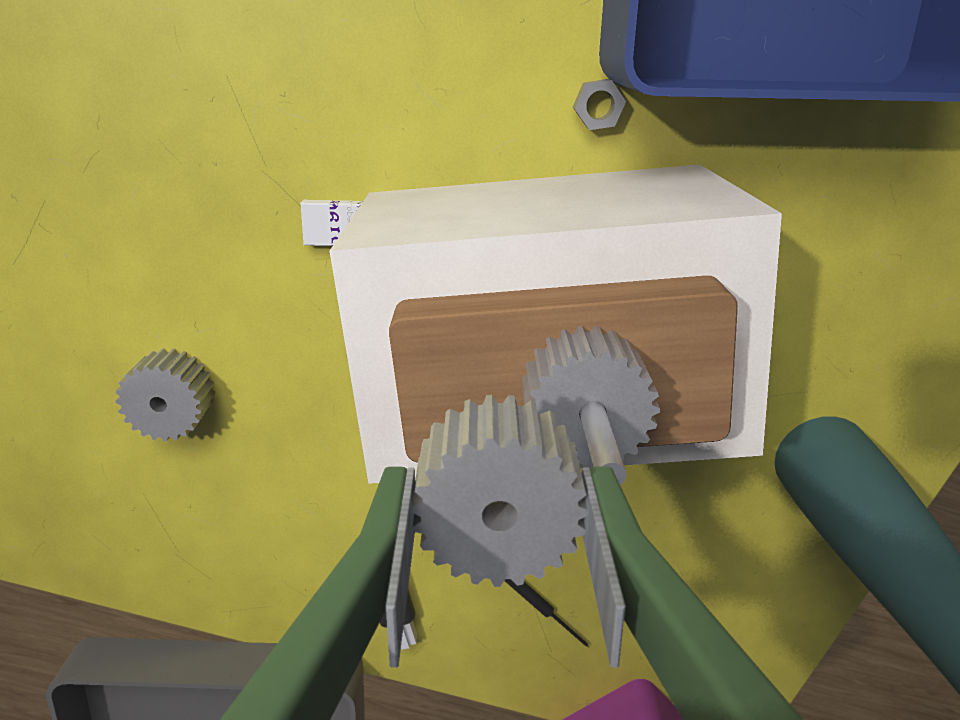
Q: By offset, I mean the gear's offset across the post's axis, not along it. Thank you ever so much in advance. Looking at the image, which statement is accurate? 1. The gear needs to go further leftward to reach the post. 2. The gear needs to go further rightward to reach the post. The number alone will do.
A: 2
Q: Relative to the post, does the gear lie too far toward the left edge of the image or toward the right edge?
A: It lies too far toward the left edge.
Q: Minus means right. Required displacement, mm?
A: -24.2 mm
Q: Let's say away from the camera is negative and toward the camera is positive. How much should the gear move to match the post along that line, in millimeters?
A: -8.8 mm
